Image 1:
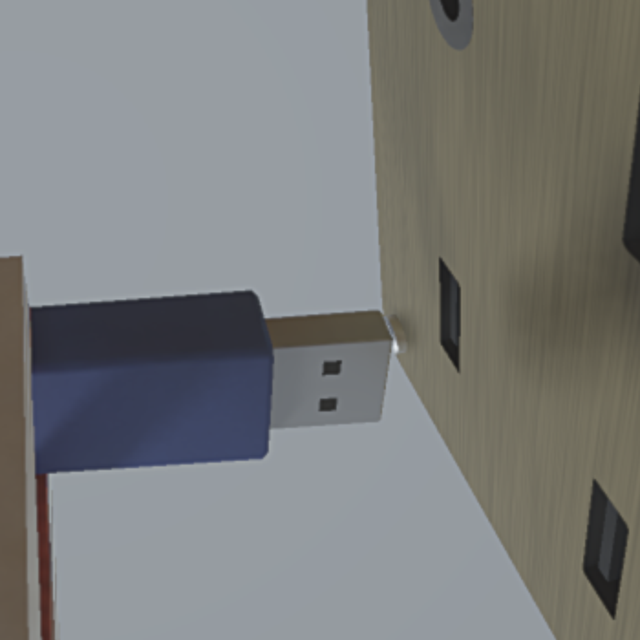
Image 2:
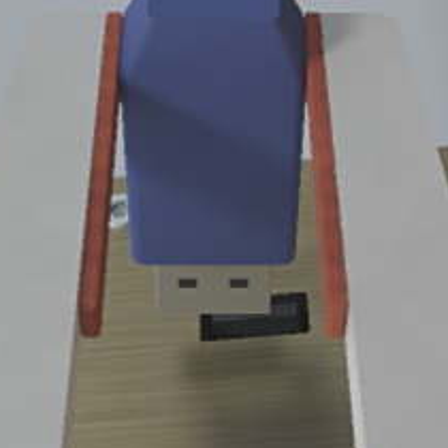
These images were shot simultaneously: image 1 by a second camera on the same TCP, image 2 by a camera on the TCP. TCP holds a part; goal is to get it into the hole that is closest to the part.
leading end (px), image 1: [381, 366]
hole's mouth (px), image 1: [449, 315]
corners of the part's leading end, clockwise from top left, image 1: [380, 307], [393, 338], [381, 423], [369, 391]
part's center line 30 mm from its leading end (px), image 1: [87, 387]
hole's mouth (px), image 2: [253, 316]
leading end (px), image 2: [213, 295]
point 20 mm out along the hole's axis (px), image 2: [231, 221]
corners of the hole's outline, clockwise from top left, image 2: [198, 300], [307, 291], [310, 333], [199, 342]
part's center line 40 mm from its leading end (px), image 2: [213, 30]
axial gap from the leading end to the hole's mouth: 7.6 mm
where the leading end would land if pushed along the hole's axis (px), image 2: [222, 329]
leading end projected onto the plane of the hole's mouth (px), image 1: [454, 349]
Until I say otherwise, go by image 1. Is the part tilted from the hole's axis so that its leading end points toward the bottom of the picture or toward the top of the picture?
down
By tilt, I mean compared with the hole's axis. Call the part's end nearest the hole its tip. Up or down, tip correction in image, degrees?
Up 9°
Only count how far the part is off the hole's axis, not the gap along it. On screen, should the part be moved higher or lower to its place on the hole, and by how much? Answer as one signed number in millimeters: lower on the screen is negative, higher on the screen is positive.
+3.3 mm
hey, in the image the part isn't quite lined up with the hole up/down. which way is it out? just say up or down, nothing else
down
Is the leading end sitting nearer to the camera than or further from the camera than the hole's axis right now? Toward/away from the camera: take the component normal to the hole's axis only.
further
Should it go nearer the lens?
Yes
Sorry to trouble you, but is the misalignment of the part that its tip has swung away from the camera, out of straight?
Yes
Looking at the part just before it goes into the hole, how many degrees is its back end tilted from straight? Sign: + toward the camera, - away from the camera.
+2°
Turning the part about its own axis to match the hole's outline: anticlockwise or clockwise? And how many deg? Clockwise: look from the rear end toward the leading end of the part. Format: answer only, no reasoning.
anticlockwise, 1 degree
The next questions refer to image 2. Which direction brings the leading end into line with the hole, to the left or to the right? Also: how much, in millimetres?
right, 3.7 mm
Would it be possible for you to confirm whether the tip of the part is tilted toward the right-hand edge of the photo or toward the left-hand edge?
It is tilted toward the left-hand edge.
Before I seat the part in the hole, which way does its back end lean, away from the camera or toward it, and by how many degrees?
Away from the camera, by 4 degrees.
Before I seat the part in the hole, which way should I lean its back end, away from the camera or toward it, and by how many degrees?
Toward the camera, by 4 degrees.
